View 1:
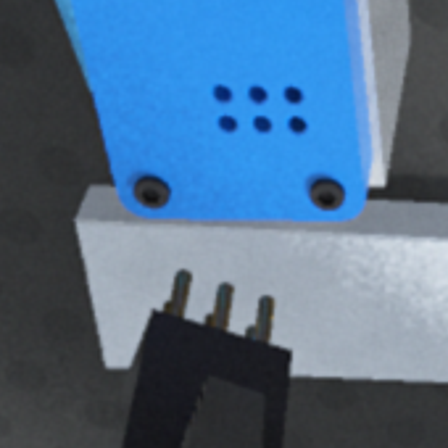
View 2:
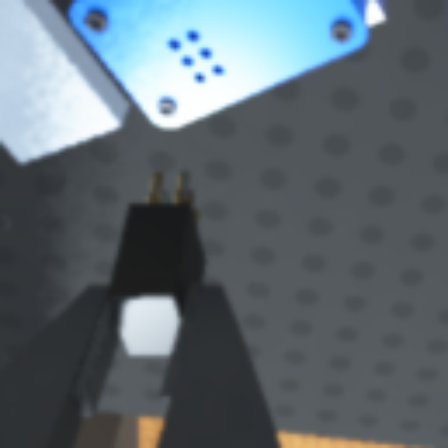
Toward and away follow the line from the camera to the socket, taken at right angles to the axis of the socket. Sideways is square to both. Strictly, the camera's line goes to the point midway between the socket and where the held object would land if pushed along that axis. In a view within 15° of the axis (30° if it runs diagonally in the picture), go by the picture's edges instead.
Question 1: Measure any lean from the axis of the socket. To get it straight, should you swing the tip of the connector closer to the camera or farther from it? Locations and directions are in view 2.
farther
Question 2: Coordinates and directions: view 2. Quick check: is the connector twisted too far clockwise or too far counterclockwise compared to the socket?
clockwise
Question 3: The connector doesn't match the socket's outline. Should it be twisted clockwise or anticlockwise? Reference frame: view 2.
anticlockwise
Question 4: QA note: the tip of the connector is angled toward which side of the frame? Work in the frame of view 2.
Left
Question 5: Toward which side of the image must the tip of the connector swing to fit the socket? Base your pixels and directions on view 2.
Right
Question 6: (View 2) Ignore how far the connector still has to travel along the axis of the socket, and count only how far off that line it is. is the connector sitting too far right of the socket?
yes
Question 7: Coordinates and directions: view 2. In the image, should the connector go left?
Yes
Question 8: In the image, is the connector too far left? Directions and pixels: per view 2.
No
